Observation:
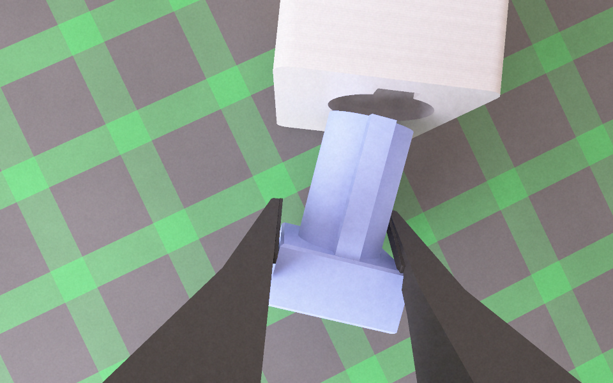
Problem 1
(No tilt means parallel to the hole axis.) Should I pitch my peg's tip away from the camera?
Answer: Yes.
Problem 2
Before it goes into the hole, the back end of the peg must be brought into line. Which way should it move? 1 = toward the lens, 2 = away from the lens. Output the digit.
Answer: 1
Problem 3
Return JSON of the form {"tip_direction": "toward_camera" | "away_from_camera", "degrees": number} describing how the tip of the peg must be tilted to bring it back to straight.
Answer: {"tip_direction": "away_from_camera", "degrees": 4.2}
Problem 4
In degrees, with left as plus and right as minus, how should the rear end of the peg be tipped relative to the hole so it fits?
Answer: -9.2°
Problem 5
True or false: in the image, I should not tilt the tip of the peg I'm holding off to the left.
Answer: False
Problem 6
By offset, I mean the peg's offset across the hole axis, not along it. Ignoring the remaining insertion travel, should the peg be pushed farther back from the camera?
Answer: No.
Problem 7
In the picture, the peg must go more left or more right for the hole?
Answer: More right
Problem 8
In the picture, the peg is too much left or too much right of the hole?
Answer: Too much left
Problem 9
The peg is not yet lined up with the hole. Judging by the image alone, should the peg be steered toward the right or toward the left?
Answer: Toward the right
